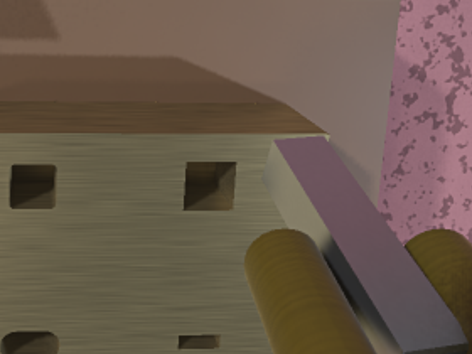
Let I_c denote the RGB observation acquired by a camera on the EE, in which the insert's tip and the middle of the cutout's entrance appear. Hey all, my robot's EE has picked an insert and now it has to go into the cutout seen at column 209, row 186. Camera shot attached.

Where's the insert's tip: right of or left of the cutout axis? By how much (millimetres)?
right, 10.1 mm
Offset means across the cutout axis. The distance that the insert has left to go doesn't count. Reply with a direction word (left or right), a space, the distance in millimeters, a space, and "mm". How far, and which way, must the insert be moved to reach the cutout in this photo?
left 10.1 mm
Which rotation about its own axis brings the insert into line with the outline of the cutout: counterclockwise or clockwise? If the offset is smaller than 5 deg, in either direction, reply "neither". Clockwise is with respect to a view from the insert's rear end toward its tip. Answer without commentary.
neither
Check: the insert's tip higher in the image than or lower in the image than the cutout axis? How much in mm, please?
higher, 12.0 mm
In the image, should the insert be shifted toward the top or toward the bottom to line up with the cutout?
Toward the bottom
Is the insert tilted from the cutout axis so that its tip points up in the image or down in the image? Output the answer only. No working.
up
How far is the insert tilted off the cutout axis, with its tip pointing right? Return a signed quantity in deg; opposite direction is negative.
-5
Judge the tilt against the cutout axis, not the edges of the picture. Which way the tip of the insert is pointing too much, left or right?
It points too much to the left.
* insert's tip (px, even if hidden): (290, 155)
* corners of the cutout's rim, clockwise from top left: (186, 162), (236, 162), (233, 210), (183, 210)
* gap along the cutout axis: 14.4 mm
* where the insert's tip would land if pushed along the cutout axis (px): (260, 128)
